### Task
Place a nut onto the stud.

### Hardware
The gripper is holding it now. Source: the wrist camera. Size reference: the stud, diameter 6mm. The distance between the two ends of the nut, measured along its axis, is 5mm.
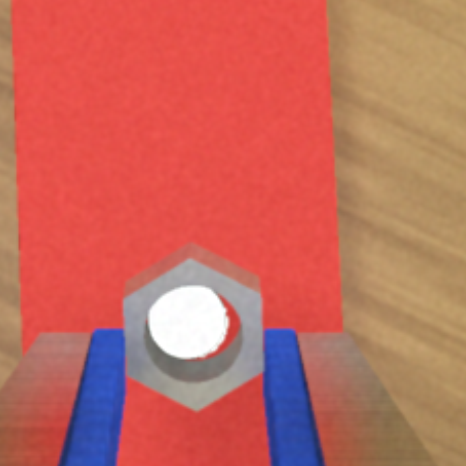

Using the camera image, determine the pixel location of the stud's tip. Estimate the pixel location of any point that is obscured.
(186, 319)
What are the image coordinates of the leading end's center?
(193, 314)
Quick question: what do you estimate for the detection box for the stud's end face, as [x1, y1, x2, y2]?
[147, 280, 226, 359]
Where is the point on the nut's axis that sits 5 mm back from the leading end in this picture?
(193, 334)
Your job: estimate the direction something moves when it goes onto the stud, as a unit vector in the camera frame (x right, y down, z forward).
[0.02, 0.11, 0.99]
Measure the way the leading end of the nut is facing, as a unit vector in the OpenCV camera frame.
[0.03, -0.17, 0.99]
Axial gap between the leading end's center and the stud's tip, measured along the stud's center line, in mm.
Hard to tell when looking along the axis: roughly 0 to 11 mm. A side view would help.
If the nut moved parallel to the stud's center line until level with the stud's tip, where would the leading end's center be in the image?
(193, 314)
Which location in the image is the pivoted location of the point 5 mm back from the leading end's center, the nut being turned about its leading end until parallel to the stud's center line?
(194, 315)
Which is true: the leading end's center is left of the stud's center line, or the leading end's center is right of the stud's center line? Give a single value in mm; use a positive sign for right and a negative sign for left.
1
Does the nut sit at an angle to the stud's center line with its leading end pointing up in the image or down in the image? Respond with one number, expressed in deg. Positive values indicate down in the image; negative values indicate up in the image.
-16
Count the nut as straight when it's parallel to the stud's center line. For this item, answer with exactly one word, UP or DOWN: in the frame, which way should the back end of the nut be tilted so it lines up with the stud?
UP
